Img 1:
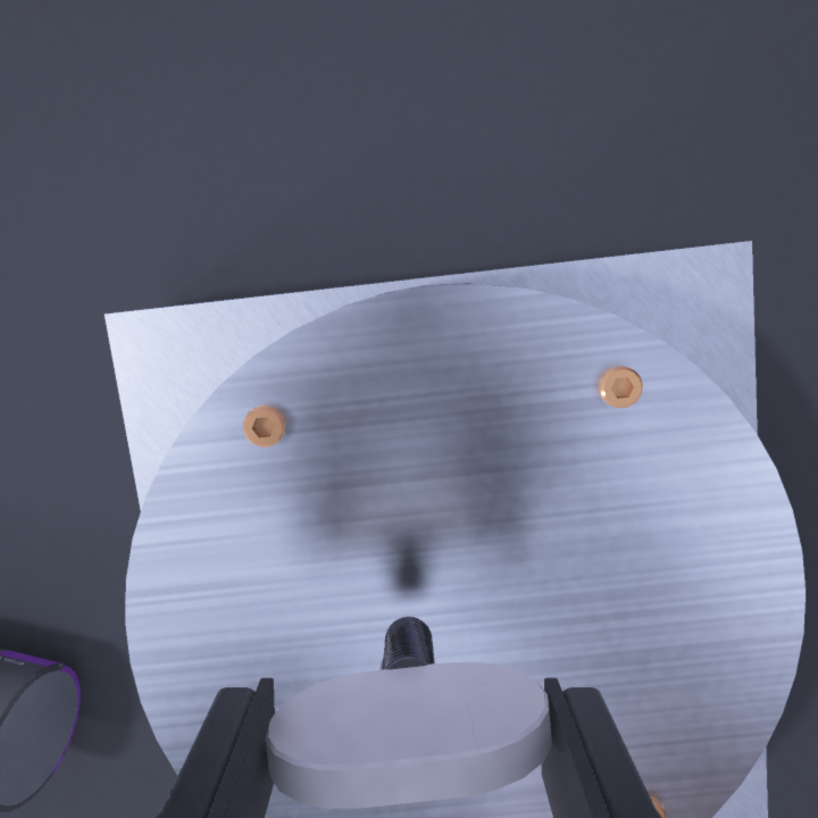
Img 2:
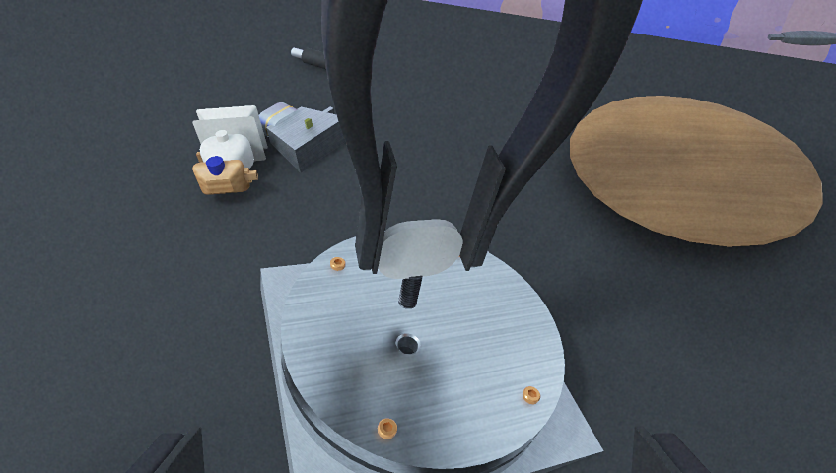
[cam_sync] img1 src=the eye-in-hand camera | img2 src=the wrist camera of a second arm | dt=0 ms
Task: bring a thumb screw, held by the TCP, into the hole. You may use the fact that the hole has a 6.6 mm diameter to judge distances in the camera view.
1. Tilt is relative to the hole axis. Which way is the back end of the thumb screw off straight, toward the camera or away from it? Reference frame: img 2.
Away from the camera, by 6°.
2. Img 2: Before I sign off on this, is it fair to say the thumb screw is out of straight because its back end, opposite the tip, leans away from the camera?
Yes
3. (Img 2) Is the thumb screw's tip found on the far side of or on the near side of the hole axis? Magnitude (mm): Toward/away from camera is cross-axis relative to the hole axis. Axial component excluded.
far side, 8.5 mm
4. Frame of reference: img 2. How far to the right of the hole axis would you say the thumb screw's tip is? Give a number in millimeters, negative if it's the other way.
-3.8
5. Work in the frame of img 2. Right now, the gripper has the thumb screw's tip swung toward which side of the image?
Right
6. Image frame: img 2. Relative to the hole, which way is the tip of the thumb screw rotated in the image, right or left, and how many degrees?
Right, 3 degrees
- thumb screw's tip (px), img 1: [408, 638]
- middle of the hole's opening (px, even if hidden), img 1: [408, 671]
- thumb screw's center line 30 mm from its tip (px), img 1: [408, 775]
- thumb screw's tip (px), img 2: [407, 303]
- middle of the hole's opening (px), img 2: [408, 343]
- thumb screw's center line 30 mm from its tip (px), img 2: [423, 225]
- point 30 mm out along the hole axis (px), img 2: [427, 279]
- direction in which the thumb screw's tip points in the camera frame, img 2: [-0.16, 0.80, 0.58]
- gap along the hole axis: 8.7 mm
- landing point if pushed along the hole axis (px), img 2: [402, 320]
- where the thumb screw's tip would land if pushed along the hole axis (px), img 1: [408, 607]
